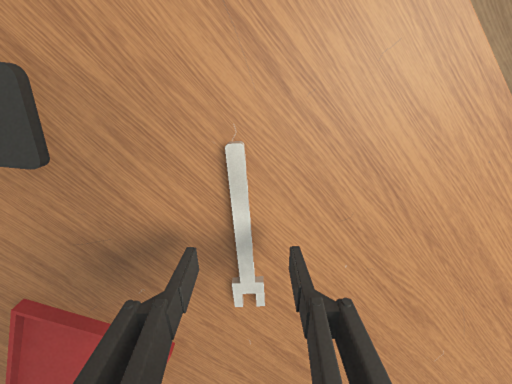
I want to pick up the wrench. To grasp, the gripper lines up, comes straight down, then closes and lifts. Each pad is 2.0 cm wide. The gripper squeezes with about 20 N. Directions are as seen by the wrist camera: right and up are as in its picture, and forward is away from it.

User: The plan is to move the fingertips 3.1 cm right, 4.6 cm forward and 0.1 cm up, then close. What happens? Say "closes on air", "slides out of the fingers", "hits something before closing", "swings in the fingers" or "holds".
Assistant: hits something before closing
